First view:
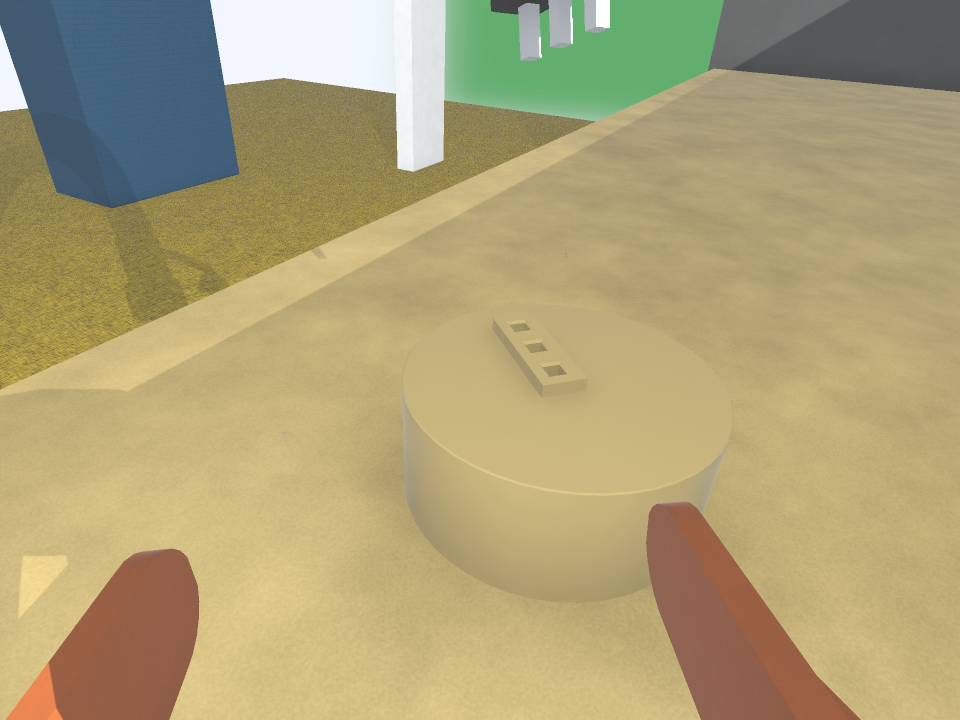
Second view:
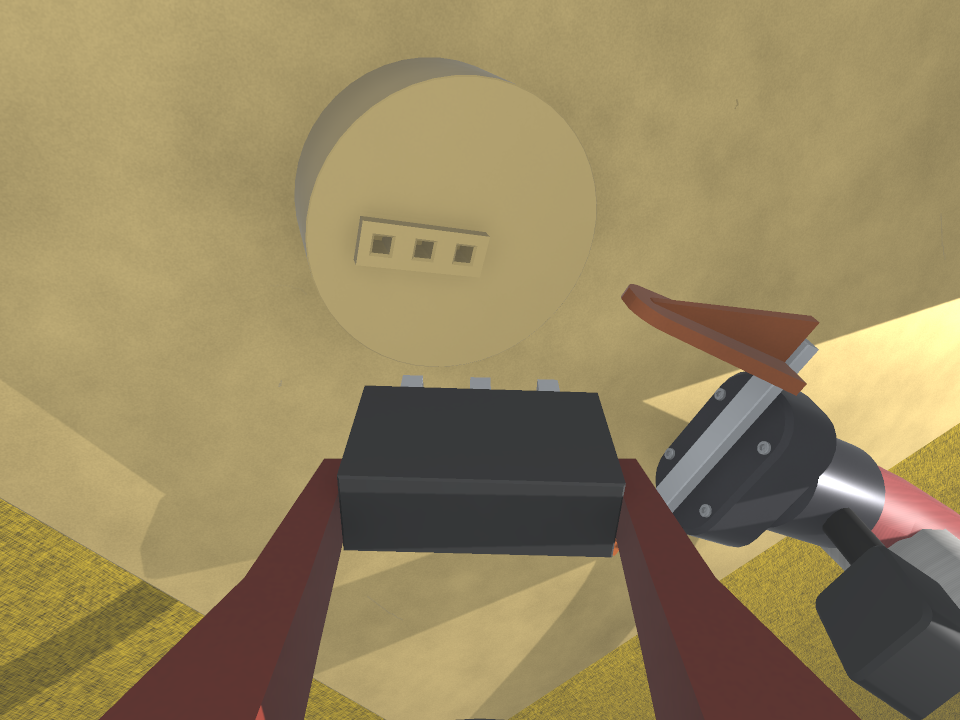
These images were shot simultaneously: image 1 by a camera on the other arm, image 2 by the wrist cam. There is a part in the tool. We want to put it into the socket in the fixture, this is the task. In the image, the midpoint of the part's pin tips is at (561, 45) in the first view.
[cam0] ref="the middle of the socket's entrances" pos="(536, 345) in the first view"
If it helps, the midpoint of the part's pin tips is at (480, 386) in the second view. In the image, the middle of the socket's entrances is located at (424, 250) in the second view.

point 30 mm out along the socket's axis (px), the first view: (548, 243)
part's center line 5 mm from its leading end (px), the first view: (560, 20)
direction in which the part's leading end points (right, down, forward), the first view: [0.07, 0.97, 0.25]
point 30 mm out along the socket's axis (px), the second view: (455, 296)
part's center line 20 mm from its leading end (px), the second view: (480, 453)
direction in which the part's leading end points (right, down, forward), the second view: [0.00, -0.48, 0.88]
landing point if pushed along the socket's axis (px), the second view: (394, 240)
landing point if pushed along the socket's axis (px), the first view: (530, 329)
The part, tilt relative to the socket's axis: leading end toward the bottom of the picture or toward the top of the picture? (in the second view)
down
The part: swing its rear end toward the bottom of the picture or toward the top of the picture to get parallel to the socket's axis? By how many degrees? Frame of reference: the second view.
down, 4 deg
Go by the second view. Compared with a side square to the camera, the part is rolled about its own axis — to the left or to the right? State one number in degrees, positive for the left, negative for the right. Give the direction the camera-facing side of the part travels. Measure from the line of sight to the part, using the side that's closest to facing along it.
-2
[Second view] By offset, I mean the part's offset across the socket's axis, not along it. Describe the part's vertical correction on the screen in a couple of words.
Move it down
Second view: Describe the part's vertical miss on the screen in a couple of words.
Too far up
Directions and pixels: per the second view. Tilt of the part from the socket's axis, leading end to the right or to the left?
right
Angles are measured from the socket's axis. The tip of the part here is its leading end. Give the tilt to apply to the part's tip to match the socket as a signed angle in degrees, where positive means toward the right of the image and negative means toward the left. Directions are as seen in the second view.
-18°
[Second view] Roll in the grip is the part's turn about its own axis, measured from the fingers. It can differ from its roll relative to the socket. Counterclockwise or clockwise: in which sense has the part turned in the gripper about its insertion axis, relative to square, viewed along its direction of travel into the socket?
Clockwise
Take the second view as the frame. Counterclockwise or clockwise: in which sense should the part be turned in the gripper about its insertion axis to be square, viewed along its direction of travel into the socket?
Counterclockwise
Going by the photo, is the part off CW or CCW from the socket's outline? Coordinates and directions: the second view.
It's off 11° CCW.
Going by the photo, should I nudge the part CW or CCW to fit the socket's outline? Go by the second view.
Nudge it 11° CW.
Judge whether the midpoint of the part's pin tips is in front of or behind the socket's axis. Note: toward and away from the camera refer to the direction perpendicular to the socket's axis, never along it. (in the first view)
behind
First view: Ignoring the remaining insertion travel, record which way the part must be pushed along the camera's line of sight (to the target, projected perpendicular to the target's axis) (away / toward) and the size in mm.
Toward, 9 mm
